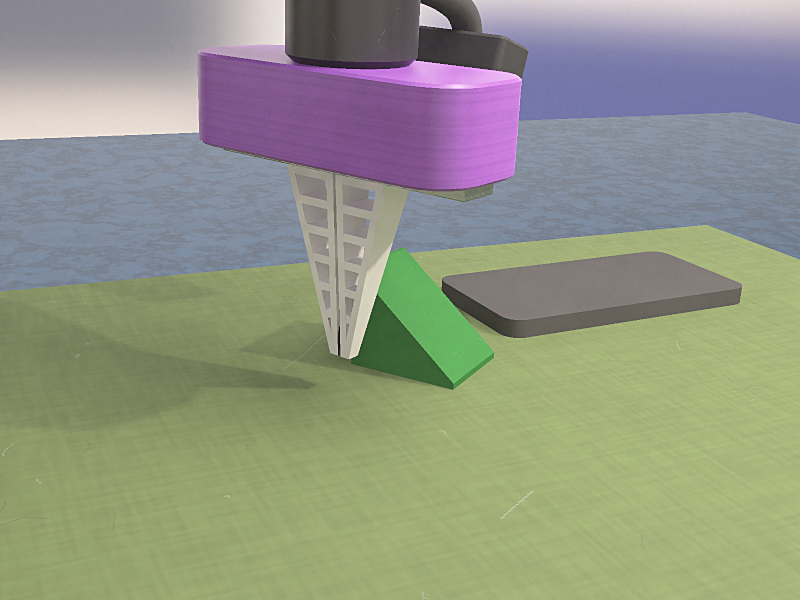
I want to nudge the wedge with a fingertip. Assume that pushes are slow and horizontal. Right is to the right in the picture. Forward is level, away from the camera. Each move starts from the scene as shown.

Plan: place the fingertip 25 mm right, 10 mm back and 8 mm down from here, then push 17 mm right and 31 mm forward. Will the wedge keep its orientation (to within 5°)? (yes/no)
no

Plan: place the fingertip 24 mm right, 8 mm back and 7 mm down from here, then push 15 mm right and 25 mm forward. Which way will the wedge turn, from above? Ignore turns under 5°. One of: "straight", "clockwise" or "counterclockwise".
counterclockwise
